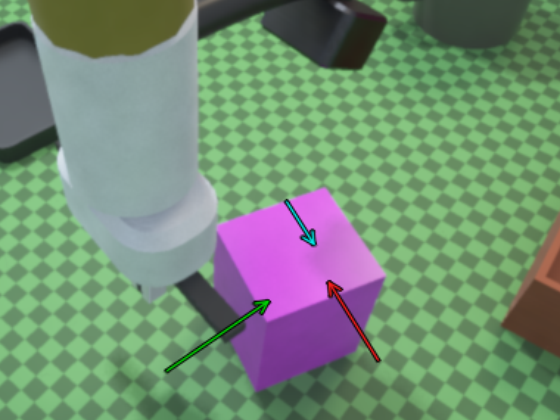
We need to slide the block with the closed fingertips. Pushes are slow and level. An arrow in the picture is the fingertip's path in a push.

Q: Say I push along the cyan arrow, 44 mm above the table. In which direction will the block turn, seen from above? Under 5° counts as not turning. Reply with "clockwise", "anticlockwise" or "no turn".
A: clockwise
